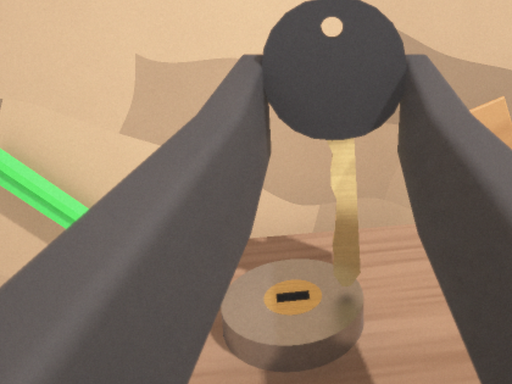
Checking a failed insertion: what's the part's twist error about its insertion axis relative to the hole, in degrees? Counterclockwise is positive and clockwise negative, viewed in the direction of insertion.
-8°

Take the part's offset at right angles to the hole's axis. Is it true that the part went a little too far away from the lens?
Yes

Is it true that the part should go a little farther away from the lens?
No

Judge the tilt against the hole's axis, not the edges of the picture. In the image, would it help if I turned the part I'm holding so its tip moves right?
No

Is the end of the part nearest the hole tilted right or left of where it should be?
right

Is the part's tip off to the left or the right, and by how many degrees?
The right, 2°

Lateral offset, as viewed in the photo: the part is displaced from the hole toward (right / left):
Right
